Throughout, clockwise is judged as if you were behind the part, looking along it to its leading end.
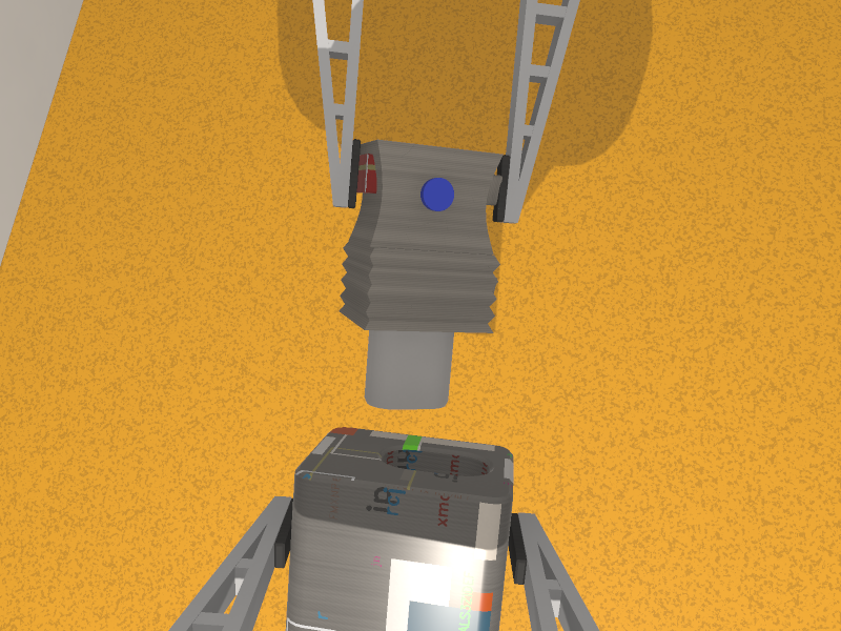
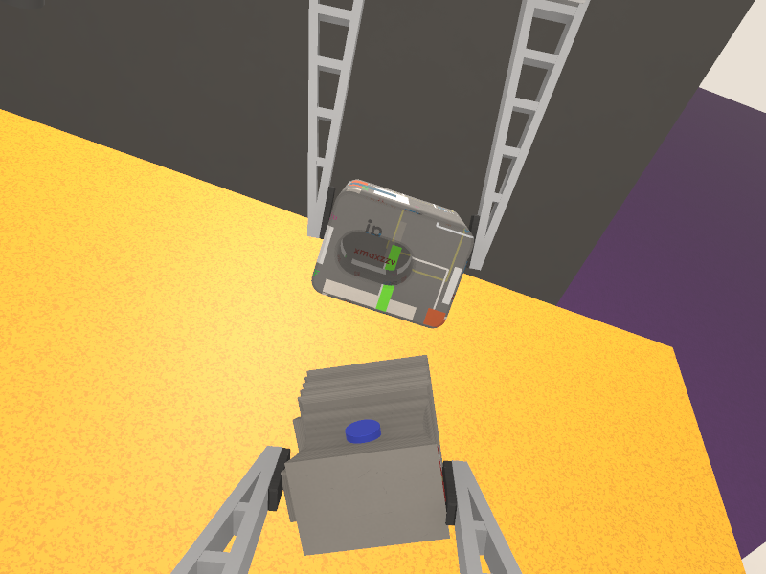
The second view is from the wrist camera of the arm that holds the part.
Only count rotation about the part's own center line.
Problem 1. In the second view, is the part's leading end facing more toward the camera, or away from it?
Away
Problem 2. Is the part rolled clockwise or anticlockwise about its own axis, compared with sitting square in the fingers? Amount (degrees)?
Anticlockwise, 12.7 deg
